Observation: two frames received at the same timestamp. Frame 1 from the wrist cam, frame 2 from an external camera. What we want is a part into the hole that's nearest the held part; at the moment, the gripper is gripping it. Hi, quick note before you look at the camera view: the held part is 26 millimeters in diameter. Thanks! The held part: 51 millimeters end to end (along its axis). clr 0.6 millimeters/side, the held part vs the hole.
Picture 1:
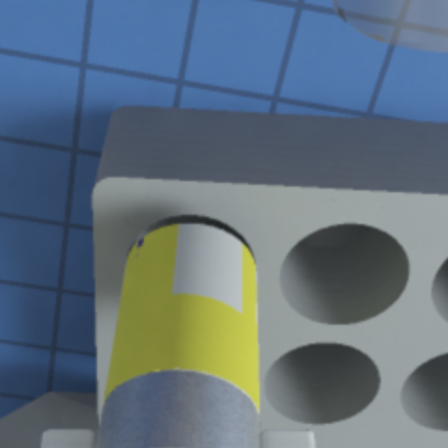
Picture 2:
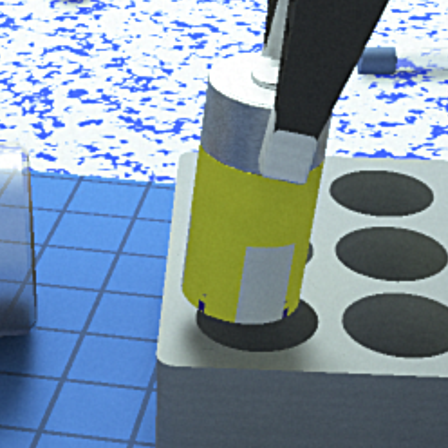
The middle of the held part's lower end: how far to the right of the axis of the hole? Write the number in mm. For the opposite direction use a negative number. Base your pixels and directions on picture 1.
0.1

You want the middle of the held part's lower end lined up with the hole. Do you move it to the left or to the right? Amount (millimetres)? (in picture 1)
left, 0.1 mm

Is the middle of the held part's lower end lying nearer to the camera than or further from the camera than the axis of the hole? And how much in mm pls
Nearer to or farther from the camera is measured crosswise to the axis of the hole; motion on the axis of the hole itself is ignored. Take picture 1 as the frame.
nearer, 4.0 mm

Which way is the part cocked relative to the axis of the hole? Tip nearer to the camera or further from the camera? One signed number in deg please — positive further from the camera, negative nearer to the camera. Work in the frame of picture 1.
-5

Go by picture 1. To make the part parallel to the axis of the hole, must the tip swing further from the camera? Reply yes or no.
yes

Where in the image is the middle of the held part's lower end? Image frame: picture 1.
(190, 272)

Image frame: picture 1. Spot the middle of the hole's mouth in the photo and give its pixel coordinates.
(190, 268)

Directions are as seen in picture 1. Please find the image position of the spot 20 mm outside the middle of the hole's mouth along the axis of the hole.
(188, 333)

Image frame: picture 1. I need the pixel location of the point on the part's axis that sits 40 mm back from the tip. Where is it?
(178, 444)

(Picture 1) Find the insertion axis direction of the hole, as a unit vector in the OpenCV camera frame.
[0.02, -0.57, 0.82]

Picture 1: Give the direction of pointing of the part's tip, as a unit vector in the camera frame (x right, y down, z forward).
[0.05, -0.64, 0.76]

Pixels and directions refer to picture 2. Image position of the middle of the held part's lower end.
(239, 292)

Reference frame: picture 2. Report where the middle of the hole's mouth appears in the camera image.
(257, 318)

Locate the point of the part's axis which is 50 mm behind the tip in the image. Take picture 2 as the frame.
(272, 81)

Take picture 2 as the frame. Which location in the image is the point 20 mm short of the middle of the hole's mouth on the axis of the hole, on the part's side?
(261, 238)

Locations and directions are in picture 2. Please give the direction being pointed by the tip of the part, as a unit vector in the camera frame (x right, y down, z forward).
[-0.11, 0.85, 0.51]

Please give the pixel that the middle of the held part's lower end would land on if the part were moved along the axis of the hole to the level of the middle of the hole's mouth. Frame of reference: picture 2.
(238, 317)

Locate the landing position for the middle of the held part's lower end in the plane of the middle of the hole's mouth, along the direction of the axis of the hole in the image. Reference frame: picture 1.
(191, 253)

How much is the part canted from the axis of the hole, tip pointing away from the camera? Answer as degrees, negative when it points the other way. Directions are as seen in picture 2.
1
